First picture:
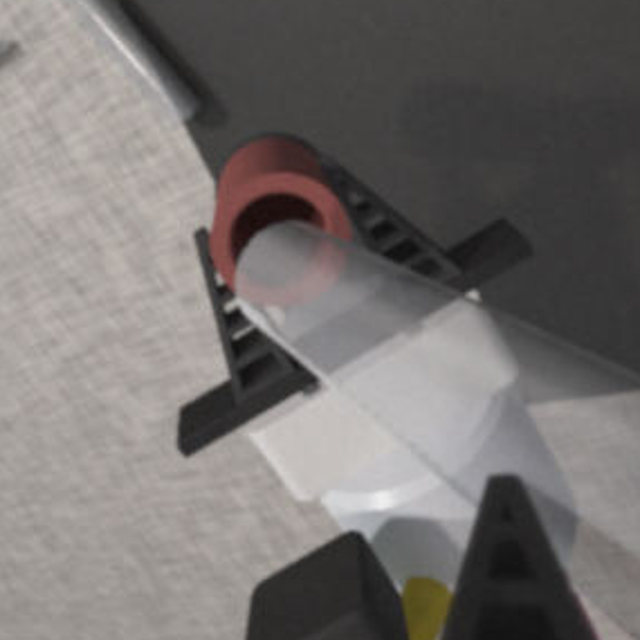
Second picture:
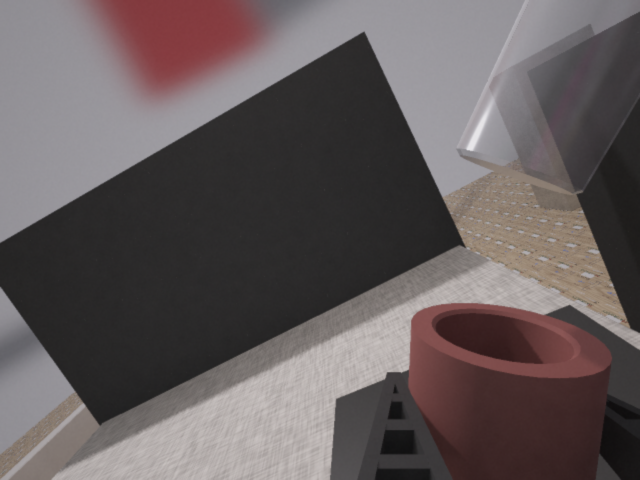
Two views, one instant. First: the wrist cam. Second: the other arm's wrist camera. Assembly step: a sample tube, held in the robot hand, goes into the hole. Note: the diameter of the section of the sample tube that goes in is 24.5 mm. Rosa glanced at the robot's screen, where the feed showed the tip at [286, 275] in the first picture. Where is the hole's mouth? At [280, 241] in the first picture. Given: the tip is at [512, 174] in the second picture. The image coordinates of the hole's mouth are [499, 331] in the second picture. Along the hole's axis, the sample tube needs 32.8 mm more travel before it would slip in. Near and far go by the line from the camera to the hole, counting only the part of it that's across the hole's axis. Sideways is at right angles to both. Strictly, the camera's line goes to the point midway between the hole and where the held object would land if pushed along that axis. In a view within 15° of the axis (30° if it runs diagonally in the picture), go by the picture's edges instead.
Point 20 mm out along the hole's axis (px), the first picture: [284, 266]
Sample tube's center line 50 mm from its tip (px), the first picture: [413, 355]
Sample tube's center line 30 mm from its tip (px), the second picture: [596, 14]
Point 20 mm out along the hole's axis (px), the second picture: [507, 237]
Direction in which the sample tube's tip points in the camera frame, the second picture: [-0.34, 0.90, 0.29]
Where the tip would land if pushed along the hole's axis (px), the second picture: [499, 327]
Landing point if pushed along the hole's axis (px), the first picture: [280, 233]
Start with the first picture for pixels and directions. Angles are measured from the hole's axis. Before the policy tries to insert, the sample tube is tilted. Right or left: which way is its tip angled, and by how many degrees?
Left, 22 degrees
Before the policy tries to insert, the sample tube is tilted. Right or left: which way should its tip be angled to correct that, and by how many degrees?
Right, 22 degrees
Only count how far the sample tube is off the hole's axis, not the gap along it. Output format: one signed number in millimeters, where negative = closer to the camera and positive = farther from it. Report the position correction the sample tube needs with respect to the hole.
2
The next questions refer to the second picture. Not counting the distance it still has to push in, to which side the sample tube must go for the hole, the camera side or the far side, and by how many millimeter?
To the camera side, 2 mm.
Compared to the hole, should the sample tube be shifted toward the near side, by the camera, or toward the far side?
Toward the near side, 2 mm.
